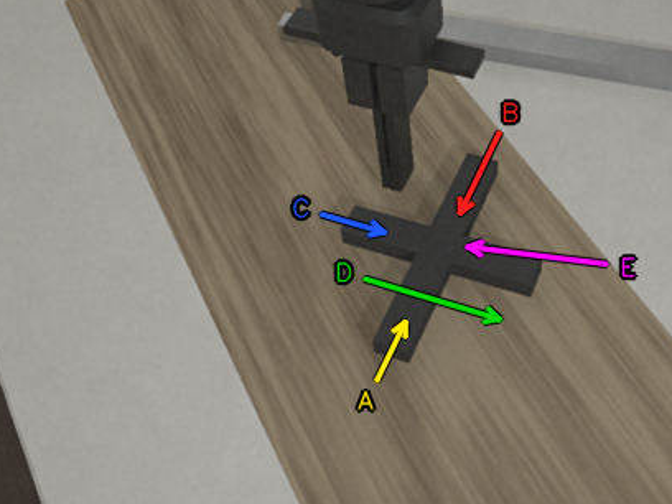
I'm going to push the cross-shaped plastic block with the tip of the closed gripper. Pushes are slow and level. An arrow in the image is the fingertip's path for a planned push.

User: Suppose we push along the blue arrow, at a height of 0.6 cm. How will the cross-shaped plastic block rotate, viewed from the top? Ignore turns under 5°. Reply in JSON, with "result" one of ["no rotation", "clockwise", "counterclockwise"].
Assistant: {"result": "no rotation"}

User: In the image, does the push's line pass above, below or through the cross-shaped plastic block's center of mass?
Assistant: Through it

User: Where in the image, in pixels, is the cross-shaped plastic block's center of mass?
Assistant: (440, 250)

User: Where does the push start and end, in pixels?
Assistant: From (322, 214) to (384, 232)
